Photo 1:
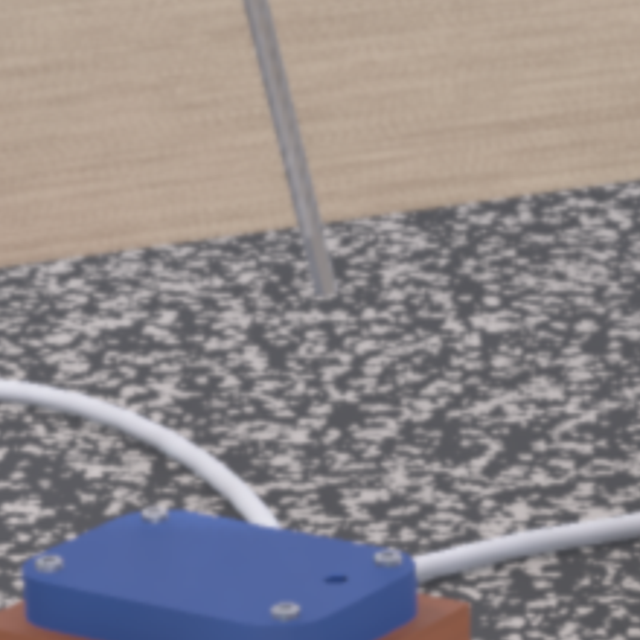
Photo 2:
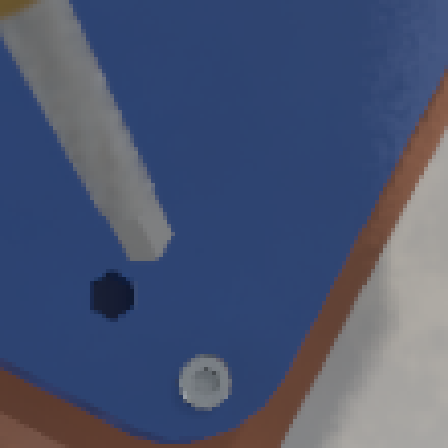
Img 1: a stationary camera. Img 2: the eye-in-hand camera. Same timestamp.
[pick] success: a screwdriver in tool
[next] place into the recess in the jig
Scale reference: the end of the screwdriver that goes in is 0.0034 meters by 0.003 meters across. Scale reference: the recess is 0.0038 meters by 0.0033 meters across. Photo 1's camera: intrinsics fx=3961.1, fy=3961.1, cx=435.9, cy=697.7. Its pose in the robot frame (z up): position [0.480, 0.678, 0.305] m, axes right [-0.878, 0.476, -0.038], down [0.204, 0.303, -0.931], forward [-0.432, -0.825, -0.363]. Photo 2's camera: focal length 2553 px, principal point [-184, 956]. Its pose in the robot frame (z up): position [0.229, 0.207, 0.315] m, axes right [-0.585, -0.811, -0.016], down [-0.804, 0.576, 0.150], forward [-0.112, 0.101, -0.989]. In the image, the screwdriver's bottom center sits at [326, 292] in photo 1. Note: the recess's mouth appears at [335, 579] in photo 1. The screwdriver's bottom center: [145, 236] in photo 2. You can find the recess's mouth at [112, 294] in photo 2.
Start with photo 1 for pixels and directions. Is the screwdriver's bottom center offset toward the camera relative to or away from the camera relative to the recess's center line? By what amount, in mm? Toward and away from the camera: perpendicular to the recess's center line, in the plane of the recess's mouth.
Toward, 3 mm
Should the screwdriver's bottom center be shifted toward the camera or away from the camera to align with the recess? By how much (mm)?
Away, 3 mm
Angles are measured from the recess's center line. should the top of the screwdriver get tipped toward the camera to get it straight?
no
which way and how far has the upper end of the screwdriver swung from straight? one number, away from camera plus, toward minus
-13°
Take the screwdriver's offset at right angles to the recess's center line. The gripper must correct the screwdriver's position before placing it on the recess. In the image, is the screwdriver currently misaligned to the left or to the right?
To the right
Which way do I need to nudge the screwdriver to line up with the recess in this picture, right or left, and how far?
Left, 1 mm
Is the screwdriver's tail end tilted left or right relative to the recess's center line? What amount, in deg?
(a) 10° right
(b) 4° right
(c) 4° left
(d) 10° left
d
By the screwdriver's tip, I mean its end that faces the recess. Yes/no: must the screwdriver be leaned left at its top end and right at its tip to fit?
no
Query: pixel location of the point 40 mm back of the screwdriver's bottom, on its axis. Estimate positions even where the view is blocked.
[265, 42]
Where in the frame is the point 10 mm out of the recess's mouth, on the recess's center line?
[332, 515]
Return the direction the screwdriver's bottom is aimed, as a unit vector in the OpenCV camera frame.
[0.20, 0.81, 0.55]
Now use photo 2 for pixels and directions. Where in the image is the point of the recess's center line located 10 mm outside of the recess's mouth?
[125, 280]
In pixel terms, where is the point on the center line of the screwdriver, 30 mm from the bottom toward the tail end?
[66, 81]
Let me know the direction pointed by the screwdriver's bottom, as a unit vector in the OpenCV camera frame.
[0.26, -0.01, 0.97]
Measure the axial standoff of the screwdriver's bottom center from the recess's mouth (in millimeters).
45 mm
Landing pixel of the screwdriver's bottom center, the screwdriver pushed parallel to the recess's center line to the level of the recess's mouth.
[82, 310]
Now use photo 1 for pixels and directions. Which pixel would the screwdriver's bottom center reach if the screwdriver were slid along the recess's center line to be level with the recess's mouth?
[341, 584]
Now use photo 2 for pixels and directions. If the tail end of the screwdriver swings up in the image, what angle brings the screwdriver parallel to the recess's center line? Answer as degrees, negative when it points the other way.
-8
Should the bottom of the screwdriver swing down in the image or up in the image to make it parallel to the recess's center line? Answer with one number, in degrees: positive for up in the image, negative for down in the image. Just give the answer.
8
